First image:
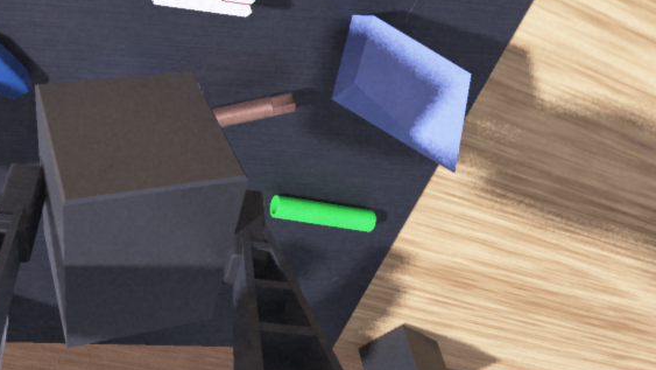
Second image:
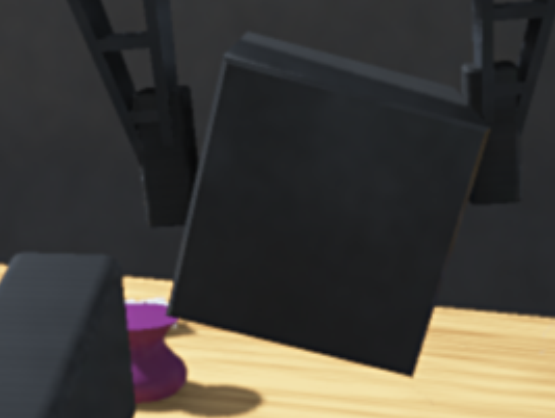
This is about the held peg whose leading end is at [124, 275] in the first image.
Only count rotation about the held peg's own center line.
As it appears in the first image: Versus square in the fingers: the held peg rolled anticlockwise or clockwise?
Anticlockwise
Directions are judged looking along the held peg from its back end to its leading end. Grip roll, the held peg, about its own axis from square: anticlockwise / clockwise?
Anticlockwise
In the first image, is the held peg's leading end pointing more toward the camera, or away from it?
Away
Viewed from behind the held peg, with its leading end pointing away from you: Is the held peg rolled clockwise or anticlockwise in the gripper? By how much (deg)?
19° anticlockwise
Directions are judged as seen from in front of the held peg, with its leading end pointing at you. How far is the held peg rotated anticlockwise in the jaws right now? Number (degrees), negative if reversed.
-19
